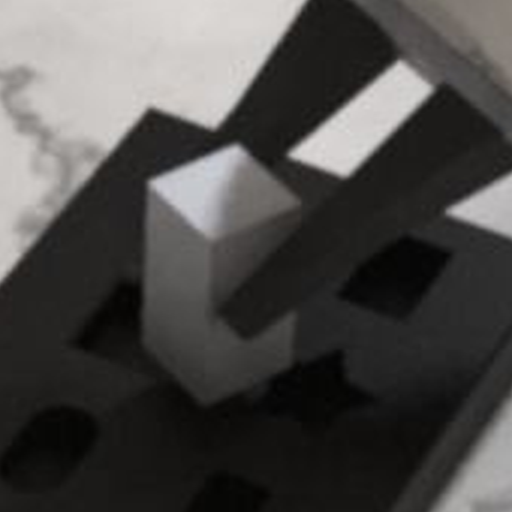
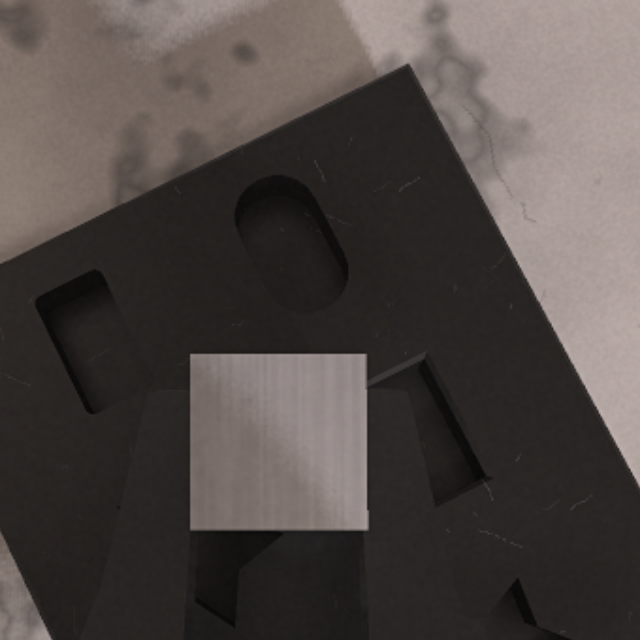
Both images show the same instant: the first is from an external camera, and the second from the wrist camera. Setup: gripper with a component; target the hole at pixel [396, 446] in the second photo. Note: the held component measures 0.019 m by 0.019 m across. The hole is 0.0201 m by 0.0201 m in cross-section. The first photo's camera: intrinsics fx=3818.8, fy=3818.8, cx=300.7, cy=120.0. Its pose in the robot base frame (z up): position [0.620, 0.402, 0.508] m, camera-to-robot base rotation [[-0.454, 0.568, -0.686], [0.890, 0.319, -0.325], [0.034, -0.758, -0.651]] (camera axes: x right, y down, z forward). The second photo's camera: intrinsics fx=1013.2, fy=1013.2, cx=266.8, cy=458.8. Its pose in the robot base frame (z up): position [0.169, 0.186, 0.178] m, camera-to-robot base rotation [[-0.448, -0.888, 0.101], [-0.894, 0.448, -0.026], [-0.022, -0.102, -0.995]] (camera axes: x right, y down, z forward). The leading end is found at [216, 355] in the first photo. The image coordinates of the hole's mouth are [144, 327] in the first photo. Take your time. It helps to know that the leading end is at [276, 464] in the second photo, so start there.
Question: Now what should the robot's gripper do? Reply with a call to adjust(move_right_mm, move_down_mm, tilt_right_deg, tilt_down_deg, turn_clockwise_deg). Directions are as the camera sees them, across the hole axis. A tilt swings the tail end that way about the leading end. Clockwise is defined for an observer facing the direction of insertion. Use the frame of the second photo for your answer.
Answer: adjust(17.9, -3.2, -1, -2, -27)
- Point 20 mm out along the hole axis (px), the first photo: [145, 246]
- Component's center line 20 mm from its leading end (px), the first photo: [220, 271]
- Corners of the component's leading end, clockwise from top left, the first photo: [142, 345], [229, 306], [291, 366], [204, 406]
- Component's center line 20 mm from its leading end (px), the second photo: [277, 453]
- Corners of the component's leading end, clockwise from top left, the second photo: [211, 399], [342, 398], [342, 529], [211, 530]
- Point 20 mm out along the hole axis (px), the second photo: [412, 428]
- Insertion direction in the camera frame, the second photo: [0.02, 0.10, 0.99]
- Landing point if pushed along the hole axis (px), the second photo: [277, 467]
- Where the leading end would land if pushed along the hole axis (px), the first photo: [216, 377]

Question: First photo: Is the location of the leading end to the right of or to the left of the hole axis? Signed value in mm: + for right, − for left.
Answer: 13.1

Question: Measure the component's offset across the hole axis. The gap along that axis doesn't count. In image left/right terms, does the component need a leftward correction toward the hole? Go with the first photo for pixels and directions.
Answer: Yes
